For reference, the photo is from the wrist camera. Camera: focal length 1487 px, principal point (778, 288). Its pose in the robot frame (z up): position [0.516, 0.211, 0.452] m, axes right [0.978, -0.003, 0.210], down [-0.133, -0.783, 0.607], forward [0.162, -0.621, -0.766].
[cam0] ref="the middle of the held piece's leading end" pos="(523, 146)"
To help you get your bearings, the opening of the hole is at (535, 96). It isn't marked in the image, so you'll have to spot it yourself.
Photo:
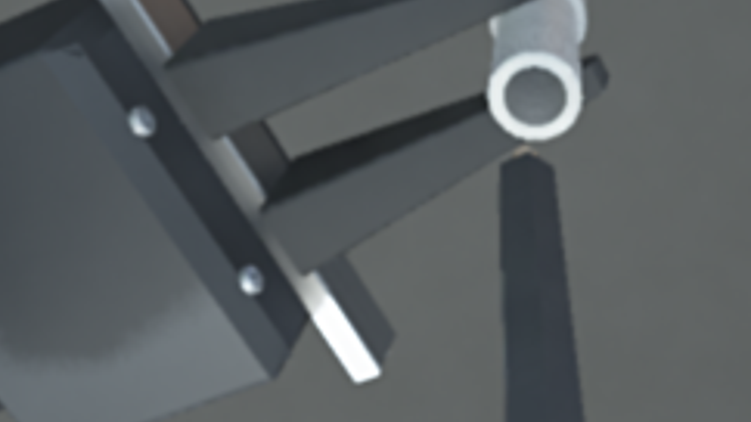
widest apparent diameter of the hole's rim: 66 px
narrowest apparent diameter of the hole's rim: 61 px
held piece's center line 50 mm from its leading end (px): (533, 283)
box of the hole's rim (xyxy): [502, 65, 567, 127]
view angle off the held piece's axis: 21 deg
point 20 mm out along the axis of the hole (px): (533, 142)
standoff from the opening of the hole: 3 mm
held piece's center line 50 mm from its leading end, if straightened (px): (516, 286)
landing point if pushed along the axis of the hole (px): (524, 140)
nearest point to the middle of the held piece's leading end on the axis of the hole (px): (535, 102)
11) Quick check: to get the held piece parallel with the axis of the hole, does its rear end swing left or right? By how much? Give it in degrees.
left, 2 deg
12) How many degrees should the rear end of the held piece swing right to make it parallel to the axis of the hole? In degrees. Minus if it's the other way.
-2
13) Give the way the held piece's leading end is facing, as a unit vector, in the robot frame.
[0.03, -0.20, -0.98]
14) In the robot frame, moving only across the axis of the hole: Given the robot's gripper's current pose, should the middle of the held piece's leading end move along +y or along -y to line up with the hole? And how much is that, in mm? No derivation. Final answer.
+y, 7 mm
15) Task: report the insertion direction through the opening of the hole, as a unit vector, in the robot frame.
[0.07, -0.20, -0.98]
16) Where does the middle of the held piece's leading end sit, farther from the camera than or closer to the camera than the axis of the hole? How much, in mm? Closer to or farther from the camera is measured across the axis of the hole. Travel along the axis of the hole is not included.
farther, 7 mm
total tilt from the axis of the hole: 3 deg
